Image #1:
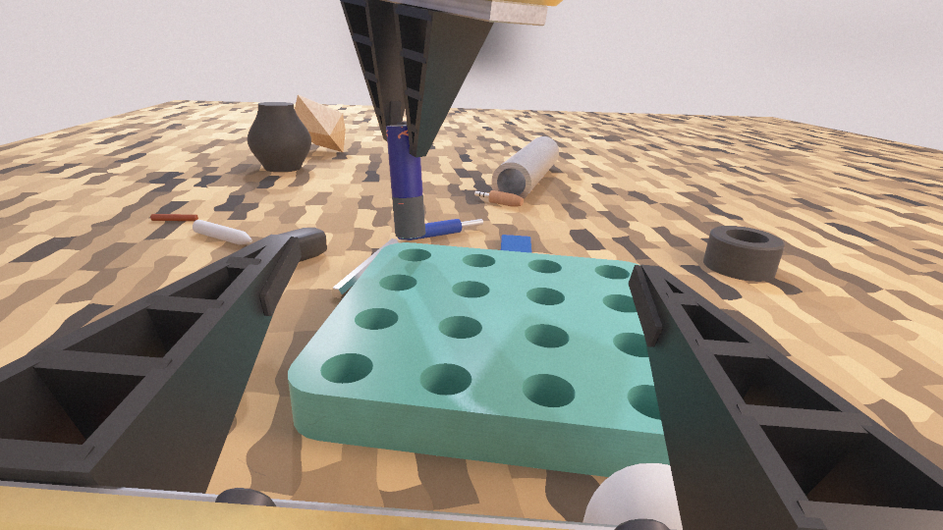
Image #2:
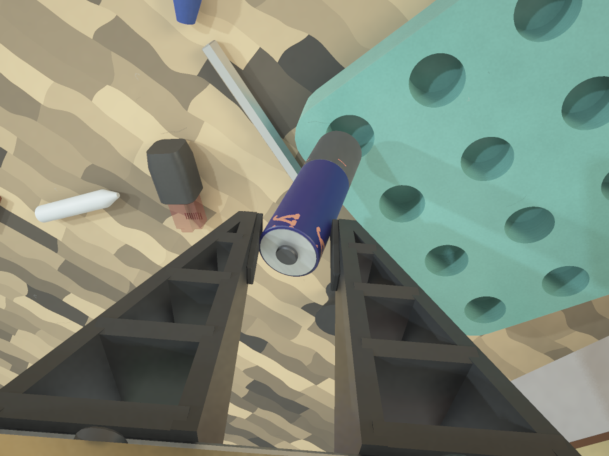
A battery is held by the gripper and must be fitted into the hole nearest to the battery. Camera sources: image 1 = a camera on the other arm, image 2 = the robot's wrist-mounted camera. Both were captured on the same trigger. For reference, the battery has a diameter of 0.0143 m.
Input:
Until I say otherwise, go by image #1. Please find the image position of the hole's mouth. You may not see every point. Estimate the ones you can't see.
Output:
(414, 254)
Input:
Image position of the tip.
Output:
(410, 235)
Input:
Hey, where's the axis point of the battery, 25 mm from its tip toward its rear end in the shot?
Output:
(406, 181)
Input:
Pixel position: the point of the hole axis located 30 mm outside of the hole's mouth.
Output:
(414, 193)
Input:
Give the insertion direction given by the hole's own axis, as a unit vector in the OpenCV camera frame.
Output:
[-0.04, 0.91, 0.40]
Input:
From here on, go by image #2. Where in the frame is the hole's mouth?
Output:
(349, 138)
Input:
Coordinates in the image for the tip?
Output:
(338, 152)
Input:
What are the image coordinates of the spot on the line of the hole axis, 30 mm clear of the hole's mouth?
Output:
(341, 187)
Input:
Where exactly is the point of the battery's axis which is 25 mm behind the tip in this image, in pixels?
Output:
(317, 194)
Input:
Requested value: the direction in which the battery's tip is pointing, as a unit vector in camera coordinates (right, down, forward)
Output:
[0.29, -0.58, 0.77]
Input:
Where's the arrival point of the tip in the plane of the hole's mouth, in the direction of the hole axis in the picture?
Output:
(341, 138)
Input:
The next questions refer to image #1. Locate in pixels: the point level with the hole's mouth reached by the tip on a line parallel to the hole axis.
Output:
(410, 253)
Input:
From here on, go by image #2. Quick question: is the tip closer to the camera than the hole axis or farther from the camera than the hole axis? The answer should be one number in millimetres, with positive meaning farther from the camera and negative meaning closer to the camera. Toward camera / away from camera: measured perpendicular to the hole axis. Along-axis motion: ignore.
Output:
0.7
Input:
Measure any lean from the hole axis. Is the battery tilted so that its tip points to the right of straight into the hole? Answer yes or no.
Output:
yes
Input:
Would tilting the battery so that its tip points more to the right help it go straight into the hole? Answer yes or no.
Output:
no
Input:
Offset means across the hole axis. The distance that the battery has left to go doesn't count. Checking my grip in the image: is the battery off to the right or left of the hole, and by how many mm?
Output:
Left, 2.6 mm
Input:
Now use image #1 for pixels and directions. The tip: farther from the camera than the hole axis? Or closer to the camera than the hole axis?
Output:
farther
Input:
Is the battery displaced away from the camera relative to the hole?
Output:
Yes
